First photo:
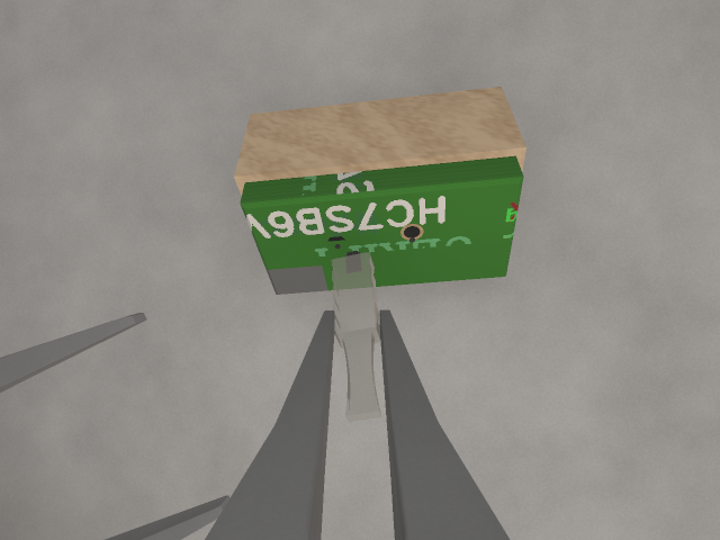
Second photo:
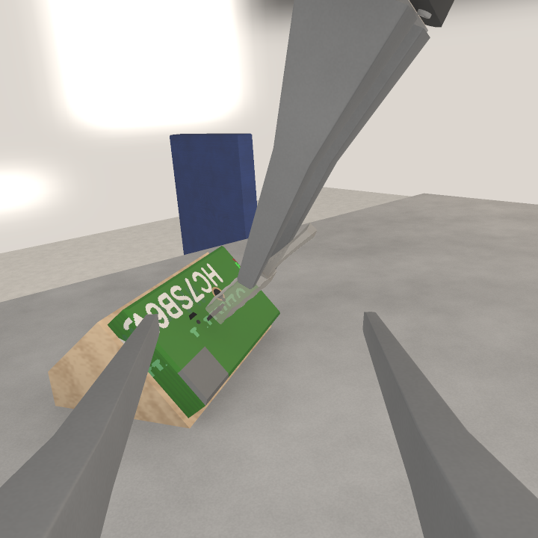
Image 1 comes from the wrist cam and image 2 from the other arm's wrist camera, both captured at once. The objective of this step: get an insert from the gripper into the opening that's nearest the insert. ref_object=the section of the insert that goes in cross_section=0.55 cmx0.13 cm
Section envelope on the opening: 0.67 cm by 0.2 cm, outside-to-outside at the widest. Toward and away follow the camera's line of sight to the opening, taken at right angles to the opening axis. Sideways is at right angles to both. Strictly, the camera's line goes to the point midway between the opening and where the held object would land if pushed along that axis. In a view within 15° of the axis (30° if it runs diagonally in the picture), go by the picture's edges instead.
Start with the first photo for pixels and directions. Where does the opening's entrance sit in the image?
[336, 238]
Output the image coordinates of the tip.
[352, 252]
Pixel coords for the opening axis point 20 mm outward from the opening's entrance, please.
[334, 282]
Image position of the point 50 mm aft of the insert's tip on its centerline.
[360, 376]
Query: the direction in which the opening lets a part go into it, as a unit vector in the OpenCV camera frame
[-0.01, -0.75, 0.66]
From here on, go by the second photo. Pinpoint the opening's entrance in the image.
[192, 315]
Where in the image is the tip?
[208, 317]
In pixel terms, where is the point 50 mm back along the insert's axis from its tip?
[289, 248]
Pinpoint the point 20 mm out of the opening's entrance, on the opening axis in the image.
[221, 289]
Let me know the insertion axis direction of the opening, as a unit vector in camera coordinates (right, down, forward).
[-0.68, 0.57, 0.46]
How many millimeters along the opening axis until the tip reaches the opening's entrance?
2.3 mm
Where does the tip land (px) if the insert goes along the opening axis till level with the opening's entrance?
[205, 320]
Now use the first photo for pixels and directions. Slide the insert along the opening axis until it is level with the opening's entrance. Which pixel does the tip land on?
[352, 248]
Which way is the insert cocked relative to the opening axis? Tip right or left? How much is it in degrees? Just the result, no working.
left, 3°
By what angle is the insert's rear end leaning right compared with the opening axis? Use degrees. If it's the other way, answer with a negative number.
3
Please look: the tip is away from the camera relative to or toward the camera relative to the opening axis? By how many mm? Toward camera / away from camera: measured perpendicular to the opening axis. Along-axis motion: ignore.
away, 4.6 mm
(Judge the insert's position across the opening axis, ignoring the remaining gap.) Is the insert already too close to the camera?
No
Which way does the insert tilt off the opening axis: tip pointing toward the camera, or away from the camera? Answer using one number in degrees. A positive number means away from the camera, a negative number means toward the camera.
0
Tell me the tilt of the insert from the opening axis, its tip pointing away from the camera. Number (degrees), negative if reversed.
0
